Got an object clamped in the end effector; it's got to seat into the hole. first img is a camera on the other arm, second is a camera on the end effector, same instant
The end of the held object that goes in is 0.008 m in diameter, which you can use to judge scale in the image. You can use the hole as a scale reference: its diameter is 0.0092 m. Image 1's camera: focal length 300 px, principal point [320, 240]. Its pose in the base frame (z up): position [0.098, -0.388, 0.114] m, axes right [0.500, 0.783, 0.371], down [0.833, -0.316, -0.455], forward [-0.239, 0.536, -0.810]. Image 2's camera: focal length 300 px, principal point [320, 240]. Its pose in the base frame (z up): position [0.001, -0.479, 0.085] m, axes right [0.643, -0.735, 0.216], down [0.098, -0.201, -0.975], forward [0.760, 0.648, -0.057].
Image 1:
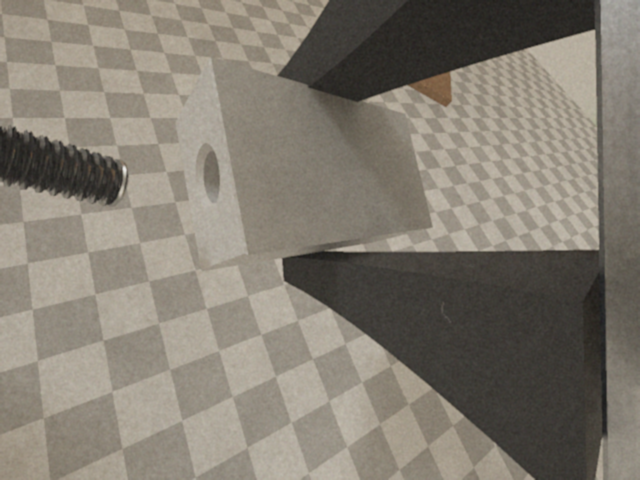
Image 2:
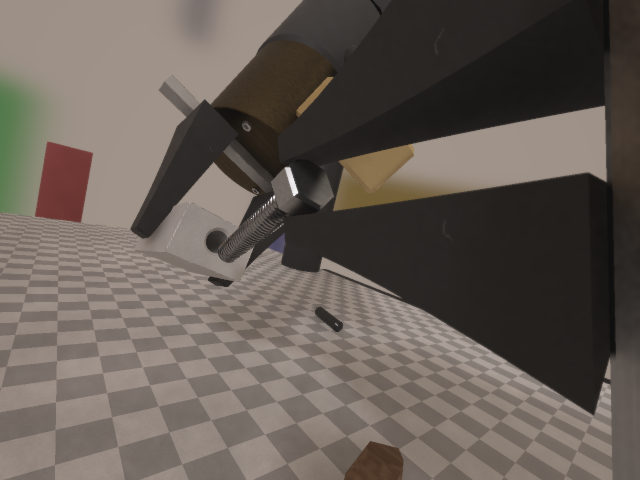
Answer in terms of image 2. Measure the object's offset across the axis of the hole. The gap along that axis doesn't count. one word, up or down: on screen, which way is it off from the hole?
down
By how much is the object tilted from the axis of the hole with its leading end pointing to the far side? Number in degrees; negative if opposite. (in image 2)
+3
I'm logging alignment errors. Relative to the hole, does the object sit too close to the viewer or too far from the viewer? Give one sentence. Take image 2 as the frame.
It sits too close to the viewer.
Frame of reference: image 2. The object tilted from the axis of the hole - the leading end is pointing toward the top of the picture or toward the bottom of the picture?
down
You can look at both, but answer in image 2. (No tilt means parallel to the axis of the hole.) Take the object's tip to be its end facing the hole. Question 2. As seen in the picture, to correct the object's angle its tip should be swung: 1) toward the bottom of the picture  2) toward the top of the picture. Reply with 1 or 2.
2
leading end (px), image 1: [118, 184]
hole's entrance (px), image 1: [206, 177]
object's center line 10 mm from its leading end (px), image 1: [34, 162]
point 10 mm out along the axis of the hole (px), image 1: [141, 175]
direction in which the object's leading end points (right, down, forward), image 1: [0.56, 0.13, 0.82]
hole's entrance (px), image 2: [218, 241]
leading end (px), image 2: [227, 253]
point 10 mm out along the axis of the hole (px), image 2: [229, 241]
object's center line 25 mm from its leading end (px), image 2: [259, 226]
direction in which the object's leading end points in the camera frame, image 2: [-0.60, 0.35, 0.72]
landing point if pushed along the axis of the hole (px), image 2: [213, 252]
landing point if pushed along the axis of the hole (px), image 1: [198, 185]
